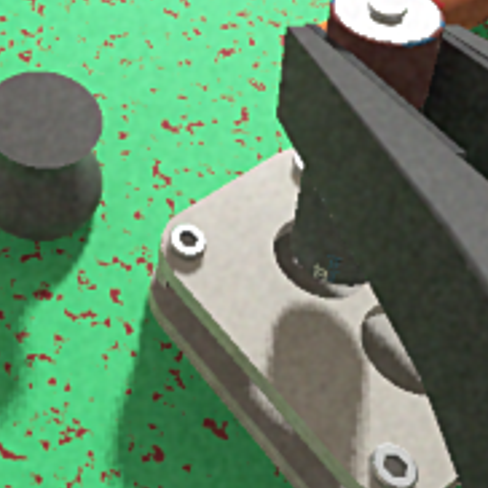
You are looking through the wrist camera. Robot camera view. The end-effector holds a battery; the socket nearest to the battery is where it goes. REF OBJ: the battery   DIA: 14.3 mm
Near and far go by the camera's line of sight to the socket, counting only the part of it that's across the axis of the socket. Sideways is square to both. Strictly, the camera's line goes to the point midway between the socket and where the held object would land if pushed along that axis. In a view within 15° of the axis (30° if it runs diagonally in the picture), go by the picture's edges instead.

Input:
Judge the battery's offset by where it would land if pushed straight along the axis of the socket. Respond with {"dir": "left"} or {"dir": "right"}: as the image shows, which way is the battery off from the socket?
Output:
{"dir": "right"}
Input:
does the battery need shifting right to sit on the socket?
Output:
no
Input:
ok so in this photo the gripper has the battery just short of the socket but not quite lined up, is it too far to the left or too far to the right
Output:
too far to the right
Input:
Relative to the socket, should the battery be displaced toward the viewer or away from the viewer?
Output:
Away from the viewer
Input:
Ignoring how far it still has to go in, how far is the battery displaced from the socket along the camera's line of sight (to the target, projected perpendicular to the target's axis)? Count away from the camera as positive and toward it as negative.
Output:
-3.4 mm
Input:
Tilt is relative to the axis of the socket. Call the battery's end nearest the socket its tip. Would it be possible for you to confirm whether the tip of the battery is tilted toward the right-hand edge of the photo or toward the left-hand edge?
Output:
It is tilted toward the right-hand edge.
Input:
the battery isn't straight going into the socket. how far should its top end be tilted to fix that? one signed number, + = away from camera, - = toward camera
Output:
-5°
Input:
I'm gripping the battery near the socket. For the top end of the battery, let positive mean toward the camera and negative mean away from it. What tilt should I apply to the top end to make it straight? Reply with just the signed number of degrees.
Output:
5
